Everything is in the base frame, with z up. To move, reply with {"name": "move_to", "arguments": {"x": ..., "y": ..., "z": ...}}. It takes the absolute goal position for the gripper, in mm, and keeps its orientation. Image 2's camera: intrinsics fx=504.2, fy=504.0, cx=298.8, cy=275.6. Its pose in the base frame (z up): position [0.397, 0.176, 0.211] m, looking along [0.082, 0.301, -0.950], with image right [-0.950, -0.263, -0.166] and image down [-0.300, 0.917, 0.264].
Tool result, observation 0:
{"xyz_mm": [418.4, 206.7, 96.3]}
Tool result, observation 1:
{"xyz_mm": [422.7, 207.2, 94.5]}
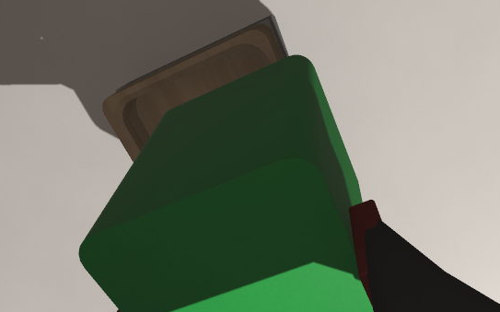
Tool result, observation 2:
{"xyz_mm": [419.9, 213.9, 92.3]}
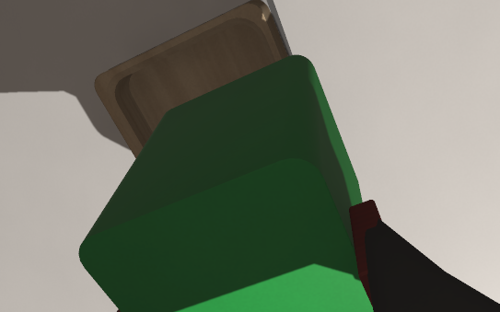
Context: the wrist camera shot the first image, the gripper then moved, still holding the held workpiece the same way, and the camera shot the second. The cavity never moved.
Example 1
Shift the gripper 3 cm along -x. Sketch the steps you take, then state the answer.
Now at [419.9, 213.9, 92.3]
Move by [-30.0, 0.0, 0.0]
x: 419.9 - 30.0 = 389.9
y: 213.9 + 0.0 = 213.9
z: 92.3 + 0.0 = 92.3
Answer: {"name": "move_to", "arguments": {"x": 389.9, "y": 213.9, "z": 92.3}}
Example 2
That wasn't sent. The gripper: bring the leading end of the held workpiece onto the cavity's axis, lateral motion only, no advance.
{"name": "move_to", "arguments": {"x": 439.3, "y": 212.9, "z": 96.2}}
